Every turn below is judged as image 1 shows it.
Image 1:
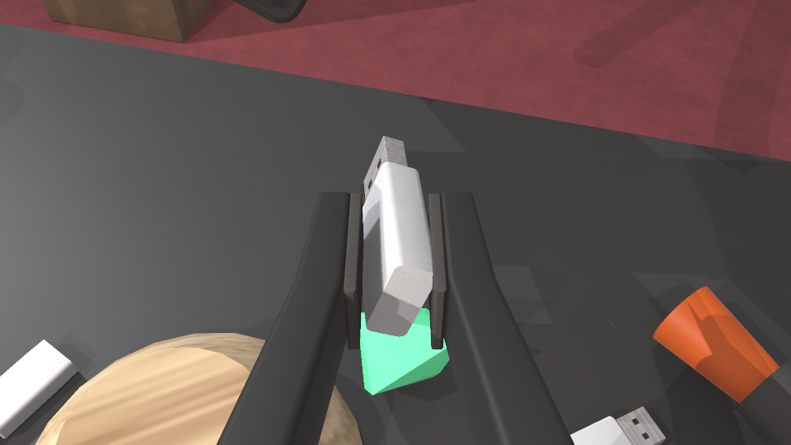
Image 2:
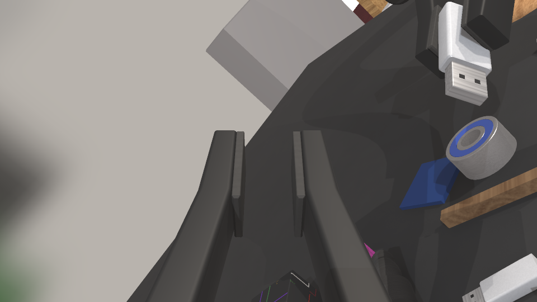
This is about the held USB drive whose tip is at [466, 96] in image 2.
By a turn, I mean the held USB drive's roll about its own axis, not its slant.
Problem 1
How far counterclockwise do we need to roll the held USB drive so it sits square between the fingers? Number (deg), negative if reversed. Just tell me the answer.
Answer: 21

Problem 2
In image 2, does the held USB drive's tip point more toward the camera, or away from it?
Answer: toward

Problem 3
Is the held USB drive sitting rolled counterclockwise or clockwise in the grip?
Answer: clockwise
